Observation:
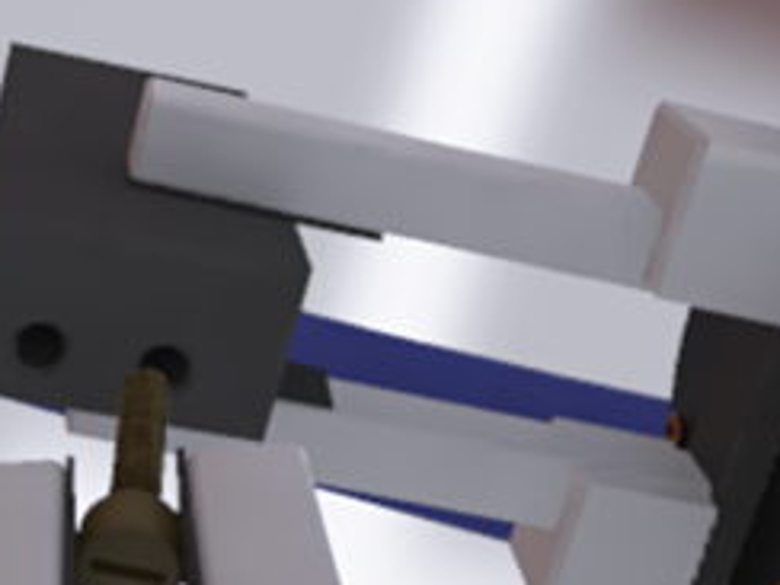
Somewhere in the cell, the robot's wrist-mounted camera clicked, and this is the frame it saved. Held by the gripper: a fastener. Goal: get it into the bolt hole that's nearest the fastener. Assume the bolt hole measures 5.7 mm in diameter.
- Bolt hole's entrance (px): (163, 371)
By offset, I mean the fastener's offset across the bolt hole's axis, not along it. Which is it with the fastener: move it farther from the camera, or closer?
Move it farther from the camera, 3.5 mm.
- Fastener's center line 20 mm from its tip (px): (134, 500)
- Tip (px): (145, 388)
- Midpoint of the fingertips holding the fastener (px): (126, 499)
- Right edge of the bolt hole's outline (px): (188, 367)
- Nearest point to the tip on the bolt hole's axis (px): (168, 416)
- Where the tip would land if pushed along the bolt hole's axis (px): (141, 345)
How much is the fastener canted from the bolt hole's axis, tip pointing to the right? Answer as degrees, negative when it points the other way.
5
